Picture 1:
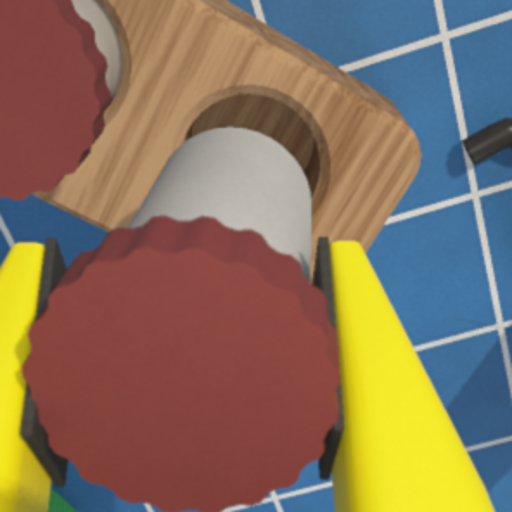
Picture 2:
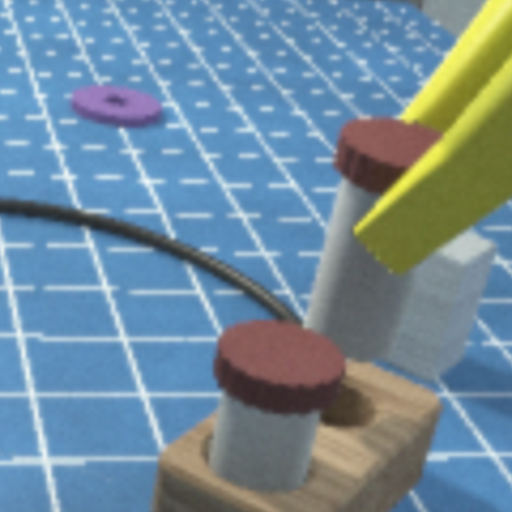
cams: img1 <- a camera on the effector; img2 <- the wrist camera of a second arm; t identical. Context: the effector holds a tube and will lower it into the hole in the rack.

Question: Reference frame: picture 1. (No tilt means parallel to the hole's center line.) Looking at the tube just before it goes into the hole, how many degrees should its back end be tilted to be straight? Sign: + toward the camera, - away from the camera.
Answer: +2°

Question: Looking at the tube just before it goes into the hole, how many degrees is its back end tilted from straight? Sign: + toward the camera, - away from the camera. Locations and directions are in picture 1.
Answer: -2°

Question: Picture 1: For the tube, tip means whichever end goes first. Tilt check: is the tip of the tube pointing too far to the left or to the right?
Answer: right

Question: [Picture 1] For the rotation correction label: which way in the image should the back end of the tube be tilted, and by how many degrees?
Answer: Right, 3°

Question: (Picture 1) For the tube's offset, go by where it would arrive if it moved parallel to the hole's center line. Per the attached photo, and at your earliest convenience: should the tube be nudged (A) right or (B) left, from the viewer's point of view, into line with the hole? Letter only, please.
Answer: A
